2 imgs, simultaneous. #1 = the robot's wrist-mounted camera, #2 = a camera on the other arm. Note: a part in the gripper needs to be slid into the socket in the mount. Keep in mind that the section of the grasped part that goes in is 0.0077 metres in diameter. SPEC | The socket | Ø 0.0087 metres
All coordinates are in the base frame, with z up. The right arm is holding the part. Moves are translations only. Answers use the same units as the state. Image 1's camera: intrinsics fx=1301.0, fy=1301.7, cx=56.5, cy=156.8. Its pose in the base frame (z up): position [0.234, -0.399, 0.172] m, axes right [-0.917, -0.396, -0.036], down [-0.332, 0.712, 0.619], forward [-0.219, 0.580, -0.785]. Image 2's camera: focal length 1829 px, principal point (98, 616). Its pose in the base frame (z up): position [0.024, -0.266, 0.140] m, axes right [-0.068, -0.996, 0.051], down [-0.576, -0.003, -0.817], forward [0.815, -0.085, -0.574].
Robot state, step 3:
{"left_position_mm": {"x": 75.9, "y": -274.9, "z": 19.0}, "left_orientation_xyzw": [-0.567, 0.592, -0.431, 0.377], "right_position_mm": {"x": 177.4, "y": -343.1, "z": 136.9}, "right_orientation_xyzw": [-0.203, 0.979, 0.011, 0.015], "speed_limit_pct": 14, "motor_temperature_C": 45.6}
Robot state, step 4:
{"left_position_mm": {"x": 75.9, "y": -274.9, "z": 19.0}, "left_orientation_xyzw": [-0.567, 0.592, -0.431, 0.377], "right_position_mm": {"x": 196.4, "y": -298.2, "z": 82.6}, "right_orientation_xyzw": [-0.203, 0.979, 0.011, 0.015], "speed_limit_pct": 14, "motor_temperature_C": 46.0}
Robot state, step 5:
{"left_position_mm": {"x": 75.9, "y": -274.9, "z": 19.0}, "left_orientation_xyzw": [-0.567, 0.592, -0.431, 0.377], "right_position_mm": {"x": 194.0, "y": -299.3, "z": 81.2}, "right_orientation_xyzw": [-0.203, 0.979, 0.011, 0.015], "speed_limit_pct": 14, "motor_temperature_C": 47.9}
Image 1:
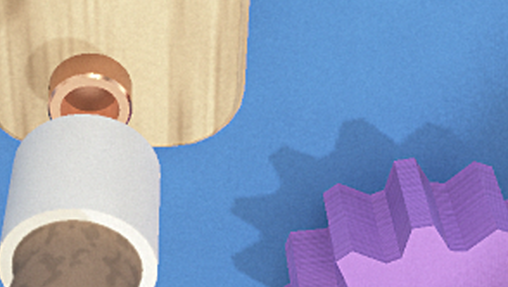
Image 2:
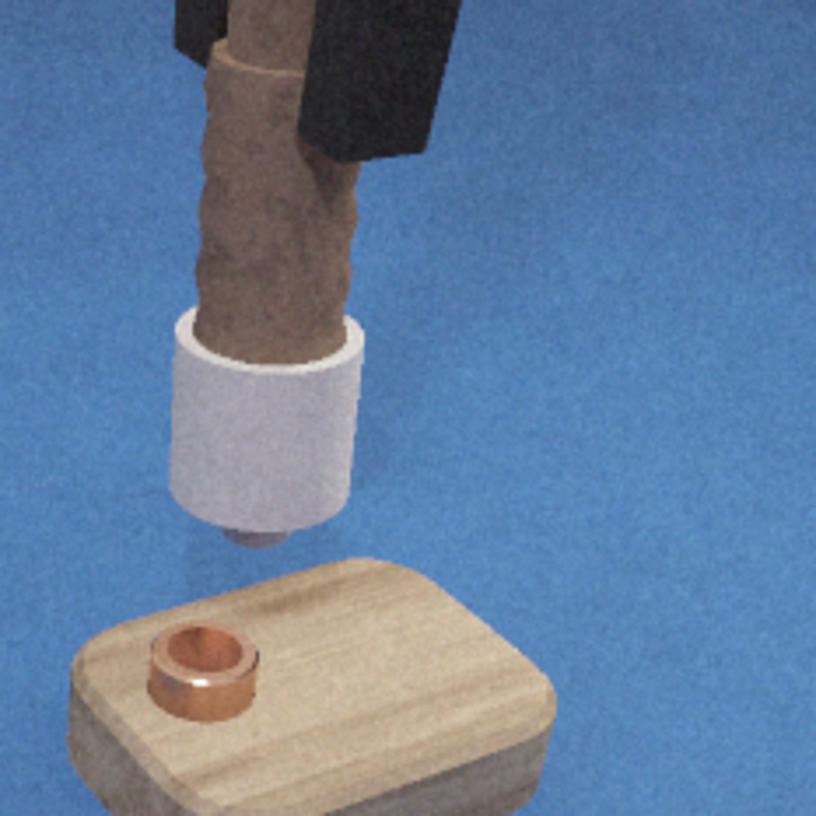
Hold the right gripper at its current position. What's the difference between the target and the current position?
{"x": 0.0, "y": 0.0, "z": 0.0}
